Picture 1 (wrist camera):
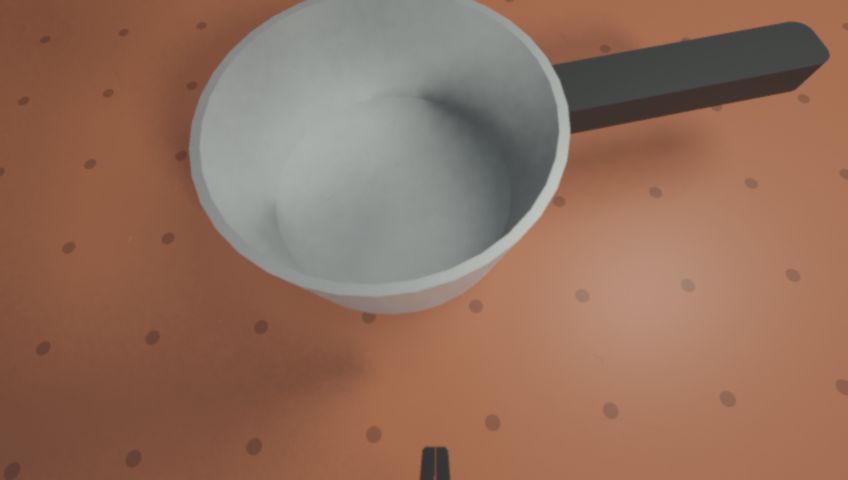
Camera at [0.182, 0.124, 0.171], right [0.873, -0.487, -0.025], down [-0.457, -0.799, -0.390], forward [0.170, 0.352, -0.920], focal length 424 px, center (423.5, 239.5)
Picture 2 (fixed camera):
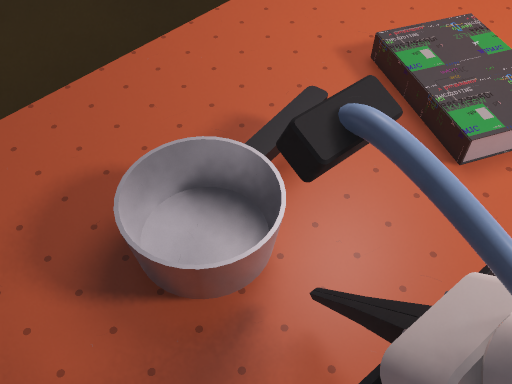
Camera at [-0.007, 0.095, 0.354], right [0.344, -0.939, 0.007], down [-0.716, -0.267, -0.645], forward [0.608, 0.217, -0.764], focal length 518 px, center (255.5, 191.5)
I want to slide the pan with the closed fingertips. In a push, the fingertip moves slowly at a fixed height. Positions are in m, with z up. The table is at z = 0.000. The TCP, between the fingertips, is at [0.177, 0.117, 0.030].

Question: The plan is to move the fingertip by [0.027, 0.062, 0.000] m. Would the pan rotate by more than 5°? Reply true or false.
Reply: false

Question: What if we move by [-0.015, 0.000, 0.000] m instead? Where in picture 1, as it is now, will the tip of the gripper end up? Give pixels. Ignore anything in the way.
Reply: [389, 479]
